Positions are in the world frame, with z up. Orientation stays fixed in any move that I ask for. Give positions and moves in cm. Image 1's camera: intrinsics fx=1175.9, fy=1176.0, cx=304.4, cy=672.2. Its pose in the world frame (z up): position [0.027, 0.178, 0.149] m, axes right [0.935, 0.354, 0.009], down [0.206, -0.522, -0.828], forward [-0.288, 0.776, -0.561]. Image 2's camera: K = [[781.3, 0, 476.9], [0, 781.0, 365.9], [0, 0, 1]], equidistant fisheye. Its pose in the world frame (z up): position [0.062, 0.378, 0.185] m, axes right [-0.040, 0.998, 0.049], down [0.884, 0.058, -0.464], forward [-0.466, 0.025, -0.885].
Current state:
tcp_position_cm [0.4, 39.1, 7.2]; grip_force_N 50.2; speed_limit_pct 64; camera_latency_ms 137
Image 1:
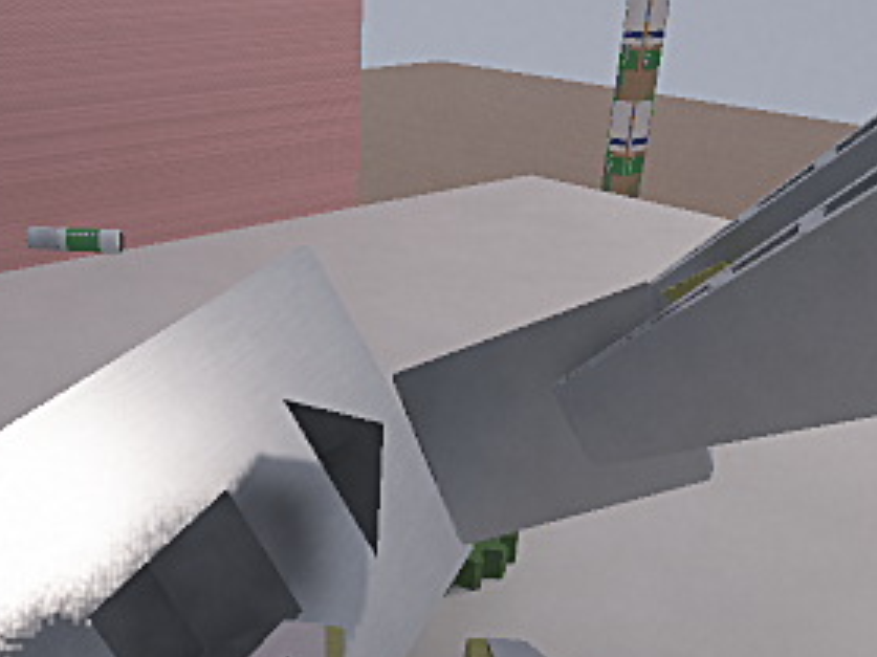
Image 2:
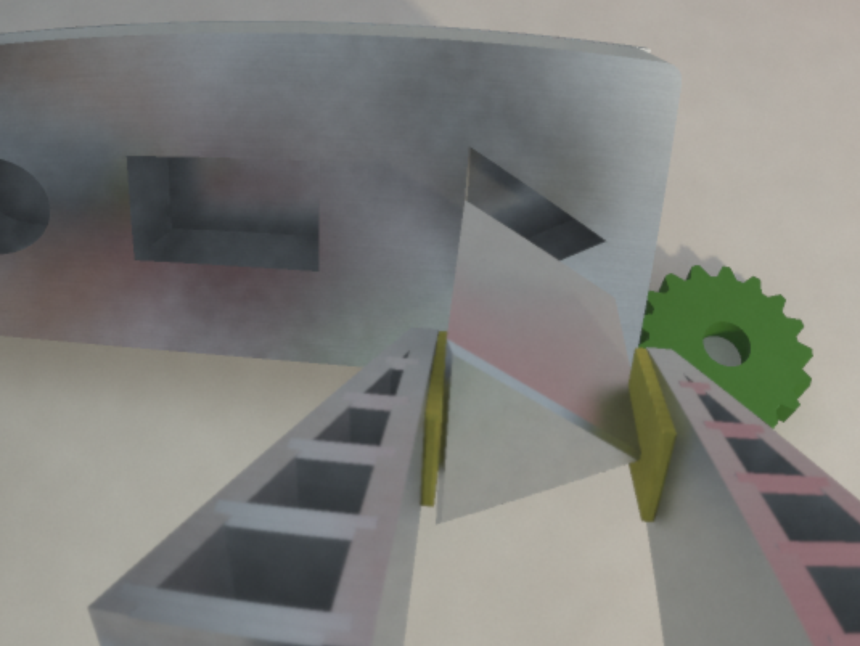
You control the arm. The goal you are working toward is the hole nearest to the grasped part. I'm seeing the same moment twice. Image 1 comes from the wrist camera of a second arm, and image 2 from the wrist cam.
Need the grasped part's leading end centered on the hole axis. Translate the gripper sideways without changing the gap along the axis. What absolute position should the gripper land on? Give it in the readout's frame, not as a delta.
[0.1, 39.1, 7.6]

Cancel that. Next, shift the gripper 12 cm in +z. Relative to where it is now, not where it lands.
[0.0, 0.0, 12.0]
